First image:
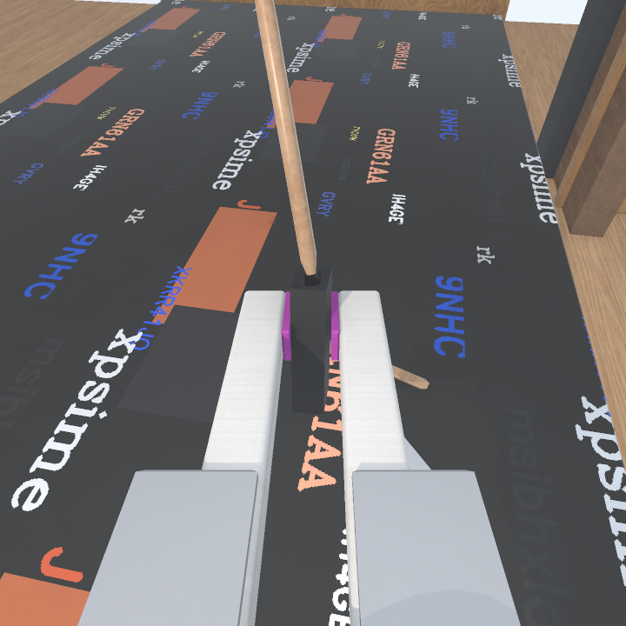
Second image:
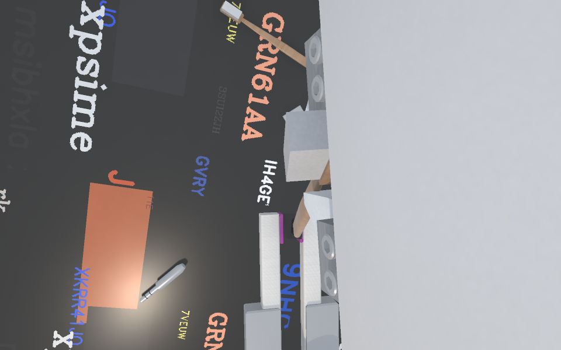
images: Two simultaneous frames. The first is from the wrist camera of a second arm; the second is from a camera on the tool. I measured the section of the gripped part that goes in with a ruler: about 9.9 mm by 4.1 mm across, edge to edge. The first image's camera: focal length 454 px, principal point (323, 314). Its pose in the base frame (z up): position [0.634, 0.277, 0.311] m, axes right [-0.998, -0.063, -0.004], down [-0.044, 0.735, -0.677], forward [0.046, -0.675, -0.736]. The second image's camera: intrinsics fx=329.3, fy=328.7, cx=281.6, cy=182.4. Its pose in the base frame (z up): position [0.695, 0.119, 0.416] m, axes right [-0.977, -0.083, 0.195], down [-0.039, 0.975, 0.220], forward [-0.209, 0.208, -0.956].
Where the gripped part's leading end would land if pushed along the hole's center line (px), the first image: (311, 281)
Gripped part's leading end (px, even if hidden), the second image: (296, 230)
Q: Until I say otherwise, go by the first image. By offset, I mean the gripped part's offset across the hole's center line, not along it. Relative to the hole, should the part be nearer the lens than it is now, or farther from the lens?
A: Farther
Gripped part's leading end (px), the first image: (311, 272)
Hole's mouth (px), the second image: (295, 226)
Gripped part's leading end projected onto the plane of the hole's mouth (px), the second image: (295, 230)
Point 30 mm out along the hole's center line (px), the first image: (312, 162)
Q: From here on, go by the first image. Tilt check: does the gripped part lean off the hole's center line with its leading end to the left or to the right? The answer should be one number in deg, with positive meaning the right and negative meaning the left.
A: +10
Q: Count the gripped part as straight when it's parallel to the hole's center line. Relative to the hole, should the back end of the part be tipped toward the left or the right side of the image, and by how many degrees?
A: Toward the right side, 10 degrees
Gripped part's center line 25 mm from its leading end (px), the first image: (294, 174)
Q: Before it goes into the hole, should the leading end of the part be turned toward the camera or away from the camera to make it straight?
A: away
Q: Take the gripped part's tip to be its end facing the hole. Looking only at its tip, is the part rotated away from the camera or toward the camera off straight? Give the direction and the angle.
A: Toward the camera, 12°
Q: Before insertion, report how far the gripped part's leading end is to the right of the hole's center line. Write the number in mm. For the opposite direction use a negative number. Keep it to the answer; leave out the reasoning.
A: -0.1
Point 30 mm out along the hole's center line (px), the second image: (309, 227)
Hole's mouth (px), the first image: (311, 277)
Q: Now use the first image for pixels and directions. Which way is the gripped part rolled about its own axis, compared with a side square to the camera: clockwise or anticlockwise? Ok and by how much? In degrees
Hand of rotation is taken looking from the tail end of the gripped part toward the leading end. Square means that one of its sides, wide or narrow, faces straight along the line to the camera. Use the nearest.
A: 3° clockwise
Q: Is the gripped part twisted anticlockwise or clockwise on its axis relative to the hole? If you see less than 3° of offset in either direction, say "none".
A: Anticlockwise
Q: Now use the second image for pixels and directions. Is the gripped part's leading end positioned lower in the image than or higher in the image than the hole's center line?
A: Lower
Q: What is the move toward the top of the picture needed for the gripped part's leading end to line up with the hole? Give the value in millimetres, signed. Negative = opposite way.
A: +2.5
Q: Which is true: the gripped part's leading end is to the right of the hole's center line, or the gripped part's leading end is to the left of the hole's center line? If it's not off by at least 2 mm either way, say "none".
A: none
